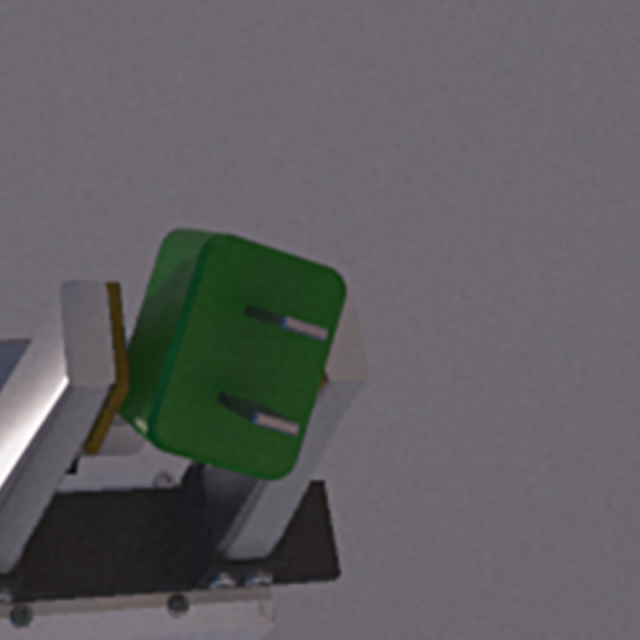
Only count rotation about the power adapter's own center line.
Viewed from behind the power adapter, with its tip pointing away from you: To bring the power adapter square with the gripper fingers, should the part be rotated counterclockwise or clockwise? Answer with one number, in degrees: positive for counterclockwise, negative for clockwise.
-17
